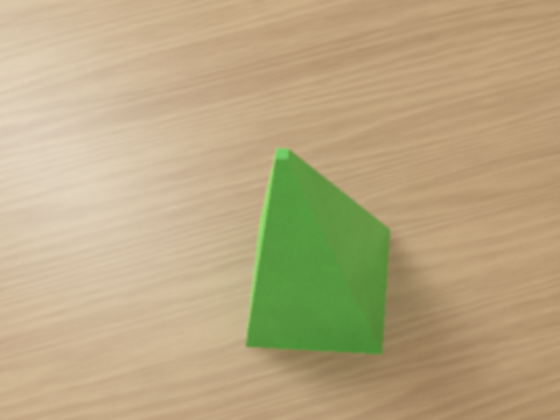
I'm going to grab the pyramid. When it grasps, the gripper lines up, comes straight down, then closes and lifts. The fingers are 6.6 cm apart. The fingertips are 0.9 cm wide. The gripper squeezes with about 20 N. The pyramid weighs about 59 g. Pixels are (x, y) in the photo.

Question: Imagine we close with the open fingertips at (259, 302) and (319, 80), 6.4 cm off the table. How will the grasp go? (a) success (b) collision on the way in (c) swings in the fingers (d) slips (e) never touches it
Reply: a
